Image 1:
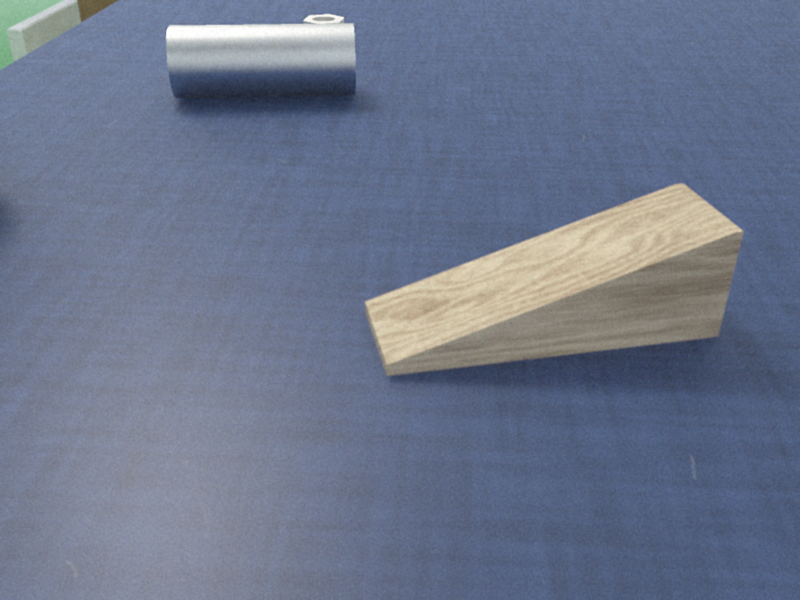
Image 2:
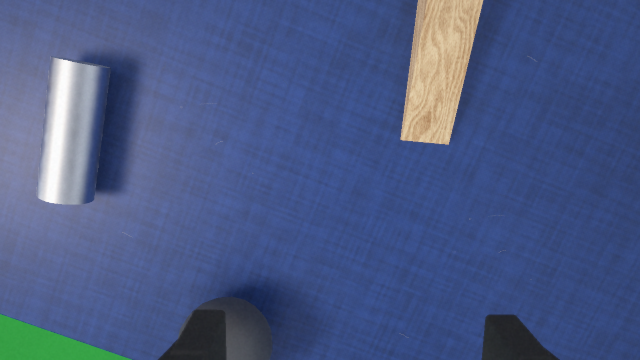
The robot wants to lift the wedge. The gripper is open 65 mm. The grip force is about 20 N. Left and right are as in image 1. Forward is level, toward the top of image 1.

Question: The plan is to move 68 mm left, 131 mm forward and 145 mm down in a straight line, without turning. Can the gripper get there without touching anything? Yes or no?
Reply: Yes
